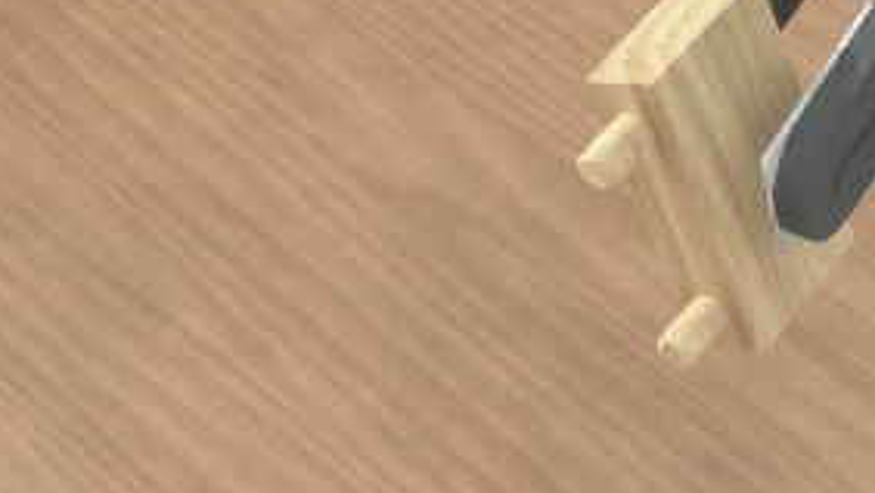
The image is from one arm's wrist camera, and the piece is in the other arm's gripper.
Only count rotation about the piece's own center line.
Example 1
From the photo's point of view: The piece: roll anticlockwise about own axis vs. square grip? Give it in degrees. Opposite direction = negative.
20
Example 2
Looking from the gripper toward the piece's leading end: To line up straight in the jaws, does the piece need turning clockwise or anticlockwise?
Anticlockwise
